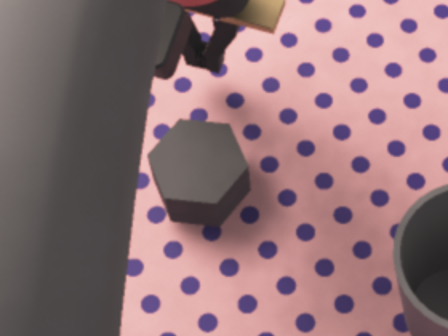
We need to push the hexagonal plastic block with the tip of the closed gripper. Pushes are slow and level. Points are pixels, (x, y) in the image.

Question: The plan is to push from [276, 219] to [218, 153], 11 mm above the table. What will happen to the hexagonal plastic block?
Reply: It slides, and turns counterclockwise by about 50° (seen from above).
